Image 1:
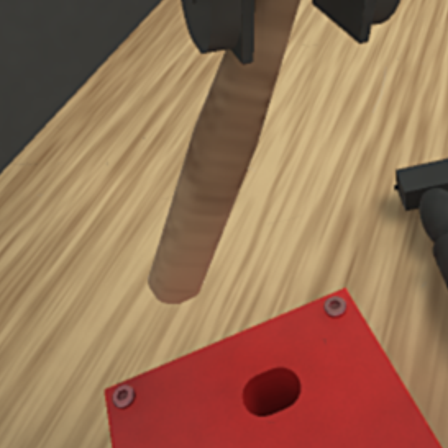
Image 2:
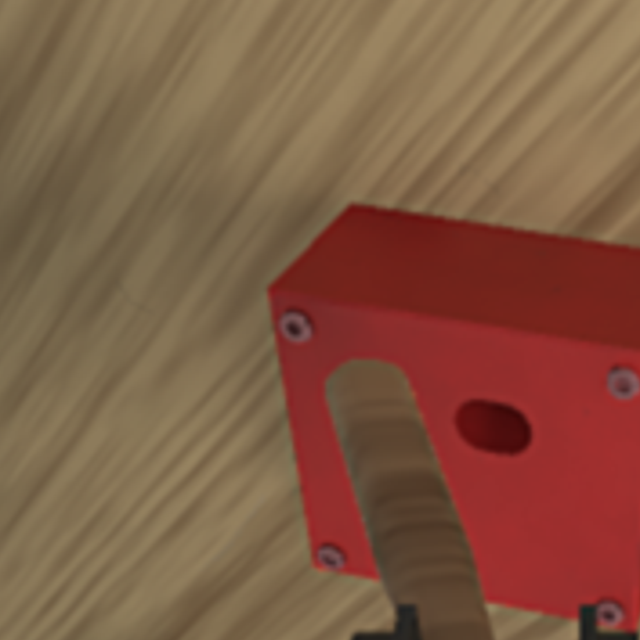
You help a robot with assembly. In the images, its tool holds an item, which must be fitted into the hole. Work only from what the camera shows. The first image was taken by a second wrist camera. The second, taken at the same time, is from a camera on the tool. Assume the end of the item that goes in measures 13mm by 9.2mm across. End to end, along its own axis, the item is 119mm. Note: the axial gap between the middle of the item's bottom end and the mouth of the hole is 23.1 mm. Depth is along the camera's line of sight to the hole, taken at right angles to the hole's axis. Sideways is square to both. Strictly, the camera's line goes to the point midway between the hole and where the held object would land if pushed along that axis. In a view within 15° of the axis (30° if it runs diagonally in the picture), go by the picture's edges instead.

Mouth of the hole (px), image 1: [271, 391]
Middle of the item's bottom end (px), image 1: [170, 295]
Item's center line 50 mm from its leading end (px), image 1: [231, 120]
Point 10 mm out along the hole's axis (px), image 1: [263, 372]
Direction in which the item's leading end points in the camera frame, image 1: [-0.30, 0.77, 0.57]
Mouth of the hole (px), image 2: [493, 427]
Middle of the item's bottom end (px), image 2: [362, 375]
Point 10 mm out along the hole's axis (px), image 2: [475, 457]
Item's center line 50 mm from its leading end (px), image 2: [431, 578]
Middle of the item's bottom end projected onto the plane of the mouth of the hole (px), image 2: [413, 308]
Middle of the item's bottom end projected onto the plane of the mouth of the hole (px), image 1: [198, 343]
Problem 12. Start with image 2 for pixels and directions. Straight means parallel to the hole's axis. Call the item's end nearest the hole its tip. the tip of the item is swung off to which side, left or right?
left
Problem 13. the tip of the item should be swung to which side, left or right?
right
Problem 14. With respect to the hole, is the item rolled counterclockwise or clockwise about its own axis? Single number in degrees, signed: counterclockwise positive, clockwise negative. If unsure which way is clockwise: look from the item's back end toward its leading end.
-5.2
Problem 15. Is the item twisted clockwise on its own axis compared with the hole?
Yes
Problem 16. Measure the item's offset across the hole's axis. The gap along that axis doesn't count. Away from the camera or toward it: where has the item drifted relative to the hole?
Toward it
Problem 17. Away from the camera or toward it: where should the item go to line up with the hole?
Away from it
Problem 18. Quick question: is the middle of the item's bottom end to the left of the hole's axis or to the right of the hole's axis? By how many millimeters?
Left, 22.6 mm
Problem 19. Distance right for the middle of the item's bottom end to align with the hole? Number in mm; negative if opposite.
22.6
